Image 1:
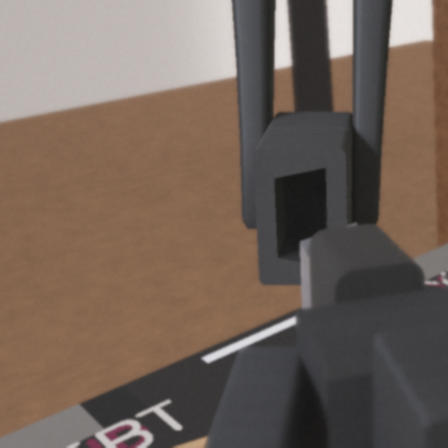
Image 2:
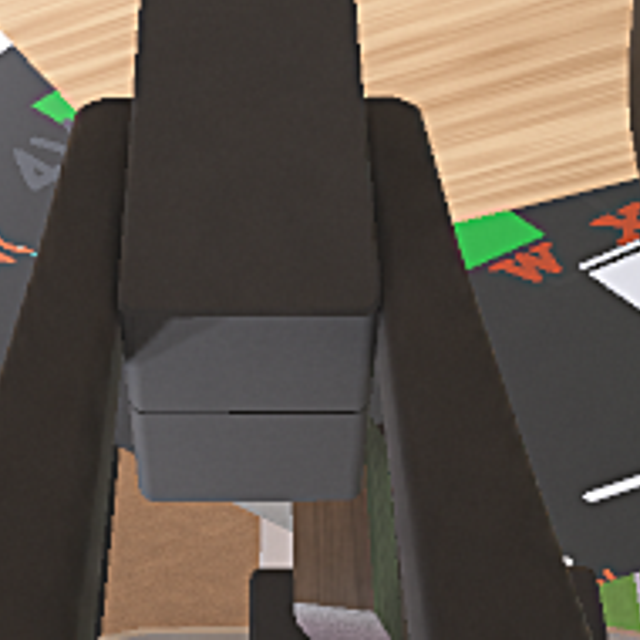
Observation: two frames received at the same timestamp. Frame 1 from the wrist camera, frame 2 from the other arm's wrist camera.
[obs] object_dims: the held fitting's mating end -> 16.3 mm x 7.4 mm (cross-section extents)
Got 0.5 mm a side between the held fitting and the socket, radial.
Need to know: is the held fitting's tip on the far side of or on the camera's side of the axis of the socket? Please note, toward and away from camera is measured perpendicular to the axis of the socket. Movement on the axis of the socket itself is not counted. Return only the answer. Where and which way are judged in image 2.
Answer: Camera's side

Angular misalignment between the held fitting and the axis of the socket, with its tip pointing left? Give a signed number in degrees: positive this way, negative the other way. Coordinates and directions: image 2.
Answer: 19

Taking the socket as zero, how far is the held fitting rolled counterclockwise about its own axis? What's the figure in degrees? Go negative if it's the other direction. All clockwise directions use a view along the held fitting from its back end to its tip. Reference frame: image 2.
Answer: 0
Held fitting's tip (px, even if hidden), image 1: (326, 279)
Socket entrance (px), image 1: (301, 218)
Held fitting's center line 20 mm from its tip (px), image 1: (369, 355)
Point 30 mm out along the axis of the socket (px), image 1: (274, 305)
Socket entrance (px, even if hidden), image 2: (249, 319)
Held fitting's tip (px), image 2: (329, 516)
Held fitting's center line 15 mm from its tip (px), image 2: (378, 585)
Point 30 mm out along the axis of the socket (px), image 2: (250, 498)
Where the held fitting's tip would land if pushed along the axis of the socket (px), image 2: (341, 351)
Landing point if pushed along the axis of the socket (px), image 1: (341, 205)

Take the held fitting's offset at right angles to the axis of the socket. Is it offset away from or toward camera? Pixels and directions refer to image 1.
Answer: Toward

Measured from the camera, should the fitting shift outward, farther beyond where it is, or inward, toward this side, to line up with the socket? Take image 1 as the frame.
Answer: Outward

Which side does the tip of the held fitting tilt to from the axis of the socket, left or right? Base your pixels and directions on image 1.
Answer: Left

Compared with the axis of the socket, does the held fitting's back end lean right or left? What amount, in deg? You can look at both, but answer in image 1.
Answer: 18° right
